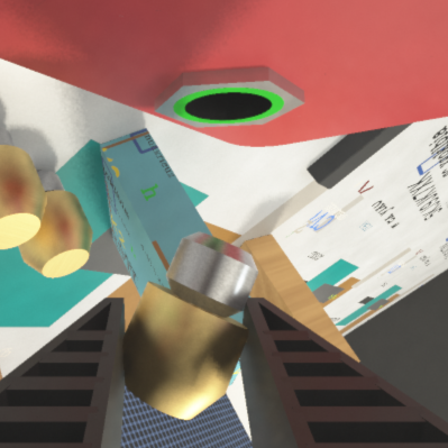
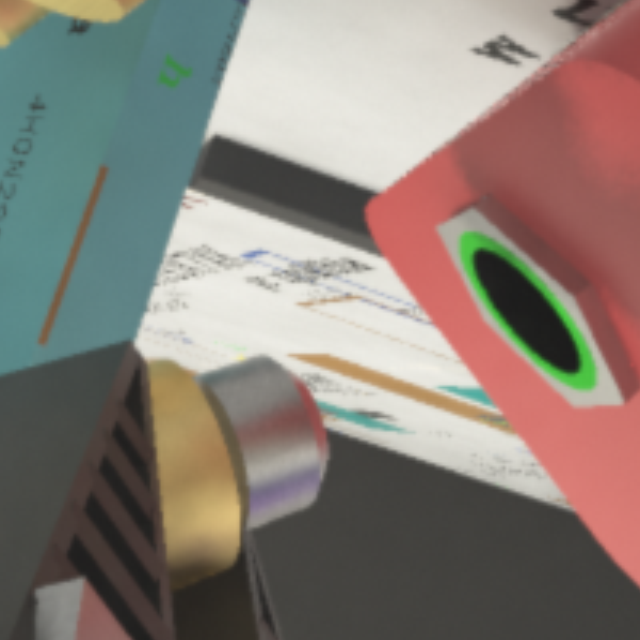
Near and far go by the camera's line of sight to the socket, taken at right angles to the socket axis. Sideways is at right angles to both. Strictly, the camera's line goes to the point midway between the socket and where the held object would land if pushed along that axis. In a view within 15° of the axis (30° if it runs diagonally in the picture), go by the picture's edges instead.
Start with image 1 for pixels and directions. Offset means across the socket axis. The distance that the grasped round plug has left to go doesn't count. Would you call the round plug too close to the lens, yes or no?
No
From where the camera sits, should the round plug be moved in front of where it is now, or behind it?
in front
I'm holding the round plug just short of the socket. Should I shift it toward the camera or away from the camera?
I should shift it toward the camera.
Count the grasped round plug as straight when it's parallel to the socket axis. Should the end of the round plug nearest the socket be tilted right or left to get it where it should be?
left
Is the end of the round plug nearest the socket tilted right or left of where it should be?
right
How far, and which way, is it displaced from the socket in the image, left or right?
1.5 mm left
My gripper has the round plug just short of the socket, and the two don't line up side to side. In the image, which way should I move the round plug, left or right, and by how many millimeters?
Right, 1.5 mm
